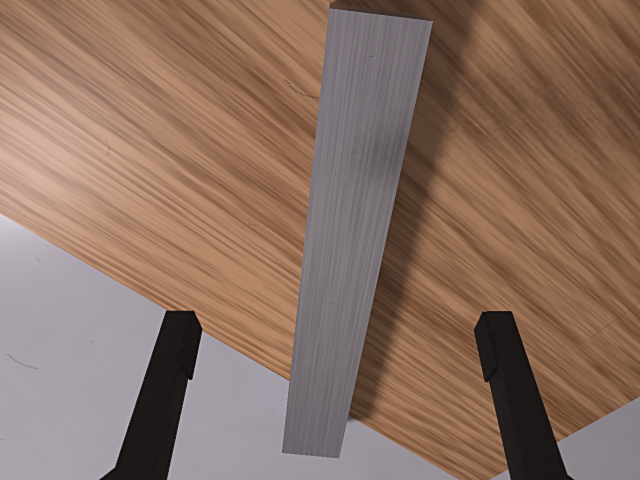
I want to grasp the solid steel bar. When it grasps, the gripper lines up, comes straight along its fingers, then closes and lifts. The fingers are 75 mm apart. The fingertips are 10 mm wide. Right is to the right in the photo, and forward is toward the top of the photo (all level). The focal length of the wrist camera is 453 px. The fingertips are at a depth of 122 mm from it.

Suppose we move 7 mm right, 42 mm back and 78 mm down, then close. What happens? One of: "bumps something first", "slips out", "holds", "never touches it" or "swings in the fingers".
holds

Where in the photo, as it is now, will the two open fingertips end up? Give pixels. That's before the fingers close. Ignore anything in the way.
(269, 278) and (431, 278)

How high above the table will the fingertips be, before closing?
9 mm
